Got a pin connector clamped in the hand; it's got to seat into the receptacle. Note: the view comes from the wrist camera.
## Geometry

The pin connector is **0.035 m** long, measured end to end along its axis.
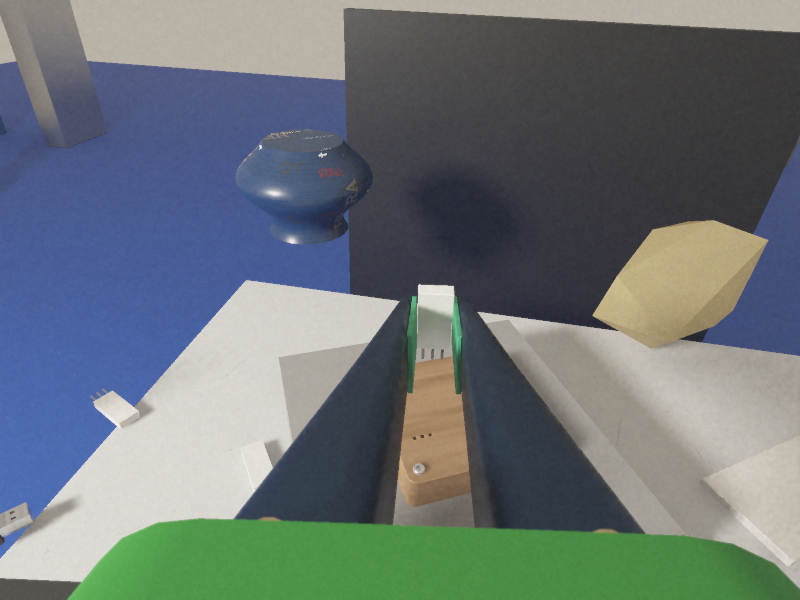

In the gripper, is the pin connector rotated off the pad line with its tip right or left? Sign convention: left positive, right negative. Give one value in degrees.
2
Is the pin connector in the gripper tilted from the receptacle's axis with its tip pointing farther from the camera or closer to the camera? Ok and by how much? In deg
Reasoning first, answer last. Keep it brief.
If it were straight, the pin connector would be seen about 50° from end-on
It's seen about 40° from end-on
Its upper end leans 50 - 40 = 10° closer to the camera, so its tip points farther from the camera
Answer: Farther, 10°
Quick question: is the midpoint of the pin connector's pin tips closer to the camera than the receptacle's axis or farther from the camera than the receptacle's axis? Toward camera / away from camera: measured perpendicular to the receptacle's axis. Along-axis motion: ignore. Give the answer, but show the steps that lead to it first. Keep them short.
Tip at (432, 358), receptacle at (422, 436)
Gap along the axis ≈ 44.8 mm
Pushed straight in, it lands at (424, 440)
Its miss has a component of 3.7 px closer to the camera
Scale that way ≈ 1.85 px/mm
Offset = 3.7 / 1.85 = 2.0 mm
Answer: Closer
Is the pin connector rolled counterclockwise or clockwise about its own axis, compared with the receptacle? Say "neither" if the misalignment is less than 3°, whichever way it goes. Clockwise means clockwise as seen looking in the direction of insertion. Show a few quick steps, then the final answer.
Across its tip, its midline runs from (421, 357) to (443, 358)
Matched to the receptacle, that would run from (421, 360) to (442, 355)
So it's rolled about 21° clockwise
Answer: Clockwise
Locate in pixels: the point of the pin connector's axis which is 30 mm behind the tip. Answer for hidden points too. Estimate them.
(435, 299)
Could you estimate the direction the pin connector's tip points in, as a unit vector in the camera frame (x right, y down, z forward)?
[0.01, 0.72, 0.69]
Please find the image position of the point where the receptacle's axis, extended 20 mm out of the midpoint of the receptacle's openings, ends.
(425, 402)
